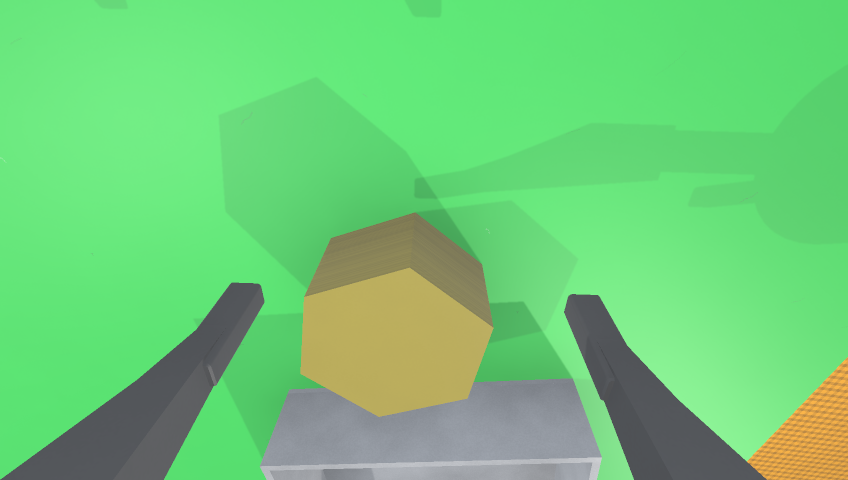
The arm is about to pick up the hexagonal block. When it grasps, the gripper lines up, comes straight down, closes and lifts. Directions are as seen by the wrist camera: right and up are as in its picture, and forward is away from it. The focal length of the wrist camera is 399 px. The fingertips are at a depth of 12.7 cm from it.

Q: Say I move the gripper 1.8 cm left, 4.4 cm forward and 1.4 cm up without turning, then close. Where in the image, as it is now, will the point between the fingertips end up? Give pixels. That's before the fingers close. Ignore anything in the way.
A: (373, 251)

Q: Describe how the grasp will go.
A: It slips out as the fingers close.

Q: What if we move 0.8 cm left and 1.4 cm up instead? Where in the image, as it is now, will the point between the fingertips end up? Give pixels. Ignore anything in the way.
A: (389, 254)

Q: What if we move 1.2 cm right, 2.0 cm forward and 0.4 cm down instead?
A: (449, 301)
